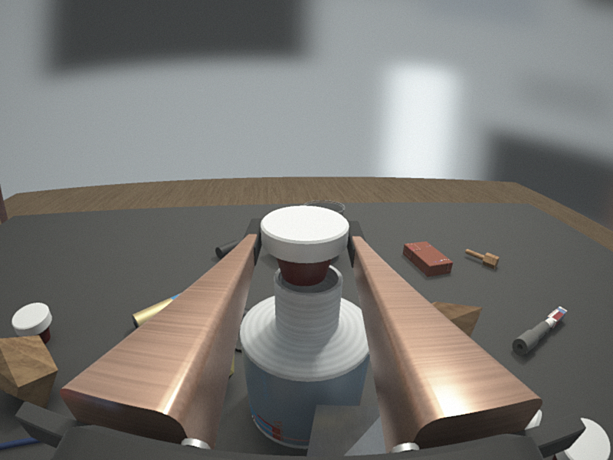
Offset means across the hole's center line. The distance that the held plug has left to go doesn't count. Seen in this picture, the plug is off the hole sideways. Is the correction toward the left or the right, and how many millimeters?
Toward the right, 2.3 mm
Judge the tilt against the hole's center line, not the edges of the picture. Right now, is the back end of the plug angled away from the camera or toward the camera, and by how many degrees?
Toward the camera, 3 degrees
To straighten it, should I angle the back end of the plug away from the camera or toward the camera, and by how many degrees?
Away from the camera, 3 degrees
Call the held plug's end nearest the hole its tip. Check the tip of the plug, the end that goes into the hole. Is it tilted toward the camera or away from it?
Away from it
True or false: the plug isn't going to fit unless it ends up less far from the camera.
True
